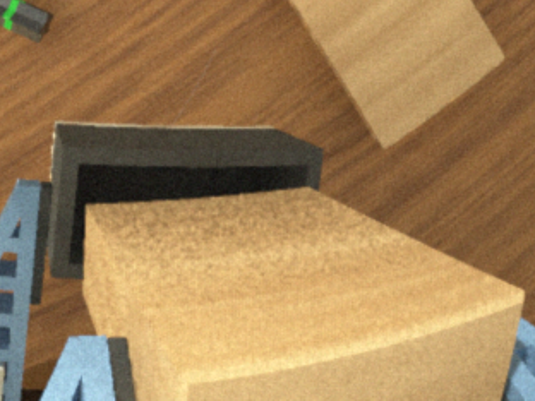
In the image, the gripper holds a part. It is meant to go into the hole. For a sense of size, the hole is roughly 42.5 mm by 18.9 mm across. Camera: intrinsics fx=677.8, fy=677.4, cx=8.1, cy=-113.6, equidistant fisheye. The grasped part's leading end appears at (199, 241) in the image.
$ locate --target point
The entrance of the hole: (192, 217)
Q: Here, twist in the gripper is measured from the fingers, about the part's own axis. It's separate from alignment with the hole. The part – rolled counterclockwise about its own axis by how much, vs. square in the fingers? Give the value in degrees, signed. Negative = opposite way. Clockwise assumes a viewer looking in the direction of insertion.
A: 0
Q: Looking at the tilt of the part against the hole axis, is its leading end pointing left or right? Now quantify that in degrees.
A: 3° left
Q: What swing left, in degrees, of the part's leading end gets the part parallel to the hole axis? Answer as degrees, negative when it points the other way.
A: -3
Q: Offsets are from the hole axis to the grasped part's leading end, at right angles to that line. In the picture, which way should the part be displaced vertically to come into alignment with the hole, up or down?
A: Up
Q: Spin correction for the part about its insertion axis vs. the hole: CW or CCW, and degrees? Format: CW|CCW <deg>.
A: CW 3
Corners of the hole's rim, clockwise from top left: (78, 163), (308, 164), (295, 260), (68, 264)
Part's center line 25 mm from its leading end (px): (251, 295)
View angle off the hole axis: 23°
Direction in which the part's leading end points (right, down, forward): [-0.03, 0.18, 0.98]
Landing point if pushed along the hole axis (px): (194, 235)
